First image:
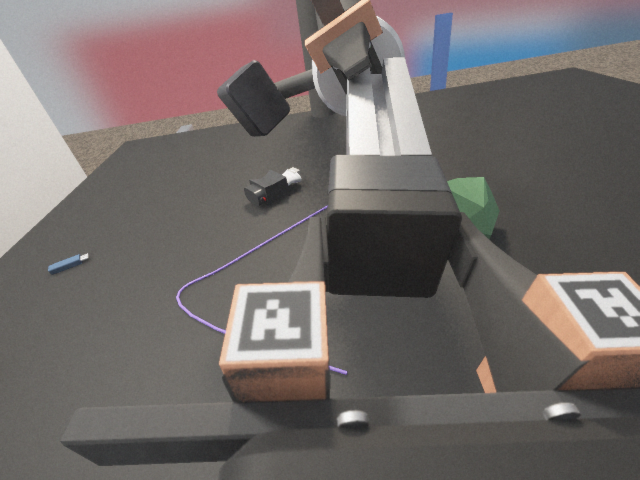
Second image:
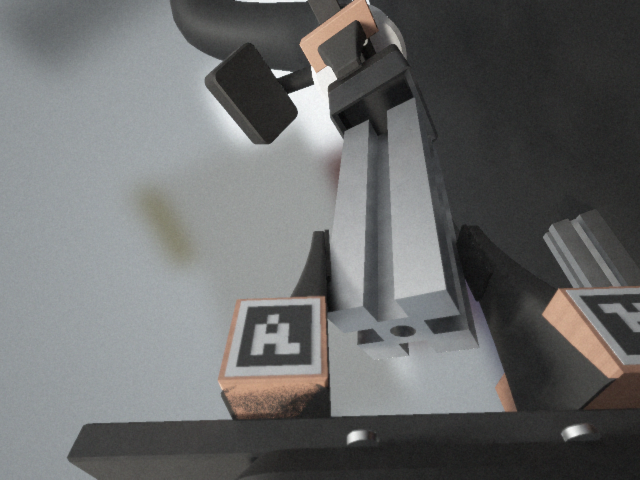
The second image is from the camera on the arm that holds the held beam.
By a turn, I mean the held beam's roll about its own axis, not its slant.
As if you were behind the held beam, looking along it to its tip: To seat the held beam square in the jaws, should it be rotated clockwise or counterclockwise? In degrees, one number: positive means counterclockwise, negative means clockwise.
-30.0
